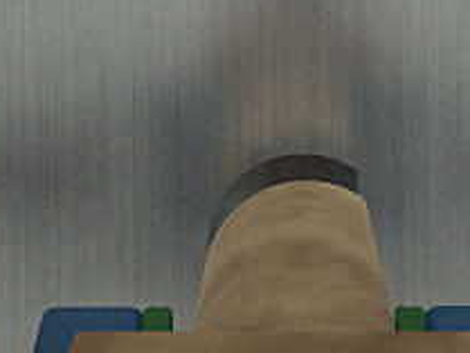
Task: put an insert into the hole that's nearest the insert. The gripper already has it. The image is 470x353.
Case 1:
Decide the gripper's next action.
It's lined up and straight, so slide it straight in.
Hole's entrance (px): x=303, y=252
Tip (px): x=307, y=285
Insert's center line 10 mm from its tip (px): x=309, y=336
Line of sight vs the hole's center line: 22.6°
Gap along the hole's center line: 8.0 mm
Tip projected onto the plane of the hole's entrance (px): x=304, y=252
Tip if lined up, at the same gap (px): x=305, y=286
